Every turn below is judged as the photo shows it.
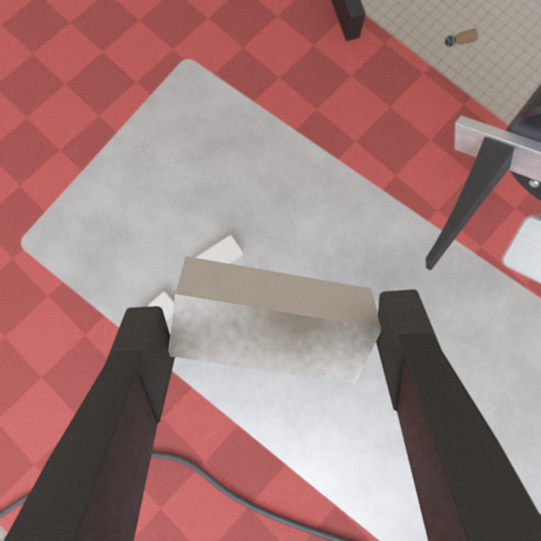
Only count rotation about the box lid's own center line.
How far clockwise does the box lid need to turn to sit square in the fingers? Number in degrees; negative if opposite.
-17.0
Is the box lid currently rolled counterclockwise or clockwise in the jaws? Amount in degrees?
Clockwise, 17.0°
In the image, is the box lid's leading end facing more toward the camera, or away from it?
Away
